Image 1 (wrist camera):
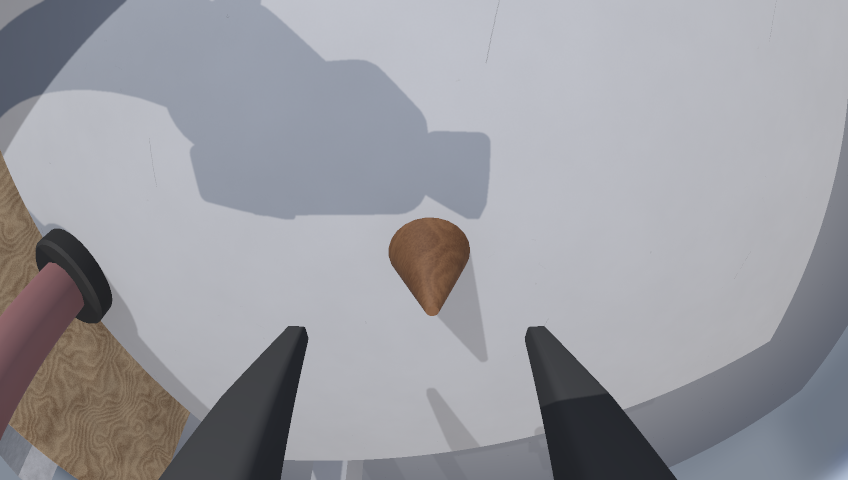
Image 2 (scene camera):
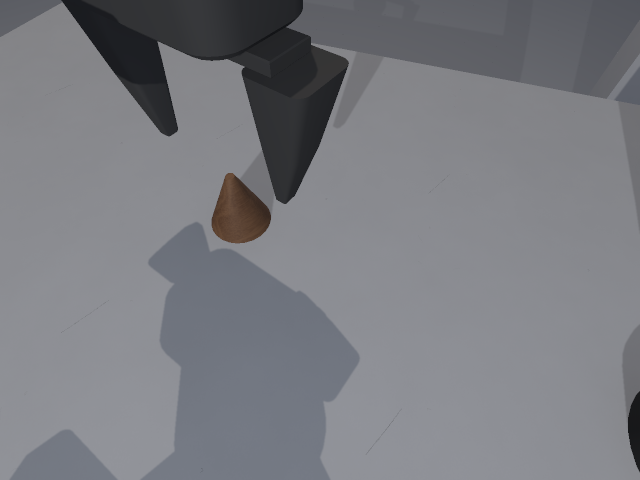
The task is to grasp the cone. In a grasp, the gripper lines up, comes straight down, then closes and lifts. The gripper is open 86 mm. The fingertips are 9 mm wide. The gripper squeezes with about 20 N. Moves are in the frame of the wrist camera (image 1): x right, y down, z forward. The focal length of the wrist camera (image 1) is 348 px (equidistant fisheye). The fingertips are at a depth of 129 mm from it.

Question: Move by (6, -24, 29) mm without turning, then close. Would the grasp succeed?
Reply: No.

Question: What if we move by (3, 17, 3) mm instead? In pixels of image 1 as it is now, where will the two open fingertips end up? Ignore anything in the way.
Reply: (319, 369) and (528, 368)

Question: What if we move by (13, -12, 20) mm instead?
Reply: (347, 295) and (541, 294)

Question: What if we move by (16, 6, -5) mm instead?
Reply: (344, 353) and (566, 348)

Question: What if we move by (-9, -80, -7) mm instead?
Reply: (280, 126) and (508, 124)
